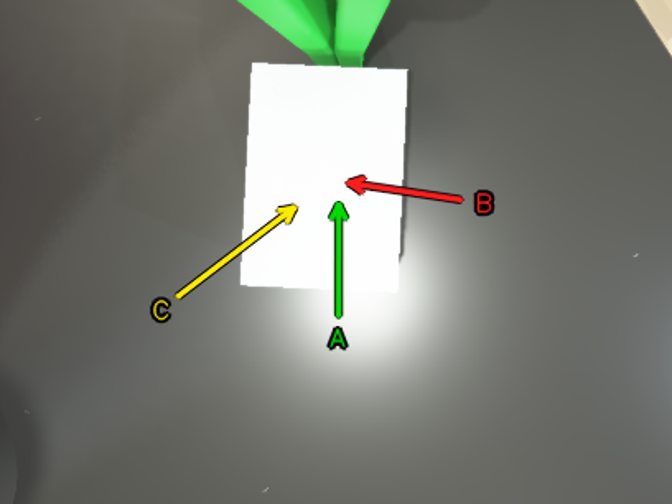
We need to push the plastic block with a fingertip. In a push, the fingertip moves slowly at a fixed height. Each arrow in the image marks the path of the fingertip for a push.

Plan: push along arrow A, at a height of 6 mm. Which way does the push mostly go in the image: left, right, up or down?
up

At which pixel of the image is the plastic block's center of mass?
[332, 179]

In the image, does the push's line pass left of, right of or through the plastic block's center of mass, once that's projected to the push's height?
Through it

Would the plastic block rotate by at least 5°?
No.
